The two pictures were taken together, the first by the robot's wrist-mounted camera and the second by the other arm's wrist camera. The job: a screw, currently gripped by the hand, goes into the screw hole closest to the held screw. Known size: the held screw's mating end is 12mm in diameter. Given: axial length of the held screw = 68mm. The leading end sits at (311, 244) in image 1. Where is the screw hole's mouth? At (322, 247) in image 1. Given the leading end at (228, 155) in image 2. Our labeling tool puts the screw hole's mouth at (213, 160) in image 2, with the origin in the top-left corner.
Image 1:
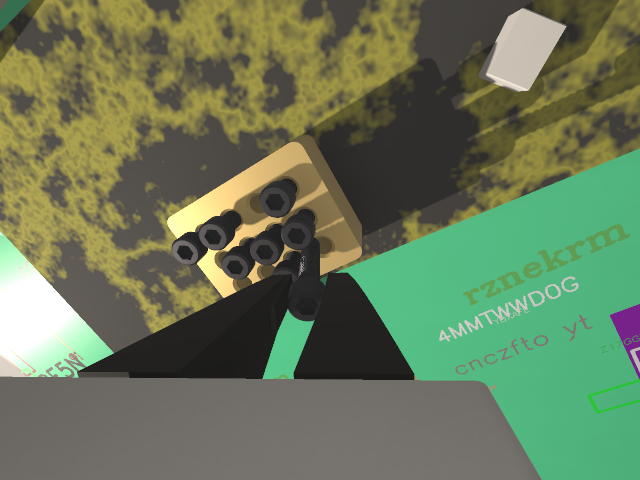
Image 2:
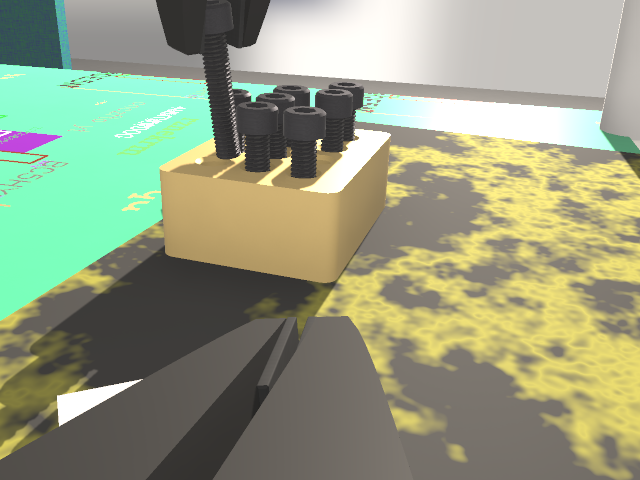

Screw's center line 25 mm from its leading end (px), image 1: (309, 262)
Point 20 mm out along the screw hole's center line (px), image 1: (318, 261)
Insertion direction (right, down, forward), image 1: [0.13, -0.40, 0.91]
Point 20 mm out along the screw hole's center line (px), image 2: (211, 118)
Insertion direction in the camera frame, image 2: [-0.03, 0.91, 0.41]
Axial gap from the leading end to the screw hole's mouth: 2 mm
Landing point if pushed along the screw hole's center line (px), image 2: (229, 159)
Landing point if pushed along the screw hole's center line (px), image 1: (311, 243)
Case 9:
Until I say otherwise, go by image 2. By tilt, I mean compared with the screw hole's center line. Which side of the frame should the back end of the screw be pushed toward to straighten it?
Right
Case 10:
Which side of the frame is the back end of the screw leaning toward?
Left
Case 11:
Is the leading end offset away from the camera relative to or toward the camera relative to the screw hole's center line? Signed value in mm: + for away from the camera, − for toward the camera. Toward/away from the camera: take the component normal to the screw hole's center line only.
2
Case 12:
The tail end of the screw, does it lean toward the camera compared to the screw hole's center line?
Yes
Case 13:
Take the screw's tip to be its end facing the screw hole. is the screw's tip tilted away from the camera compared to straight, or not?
yes
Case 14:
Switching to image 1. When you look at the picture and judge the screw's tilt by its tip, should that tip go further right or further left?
The tip should go further right.
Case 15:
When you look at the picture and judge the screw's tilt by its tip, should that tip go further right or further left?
The tip should go further right.
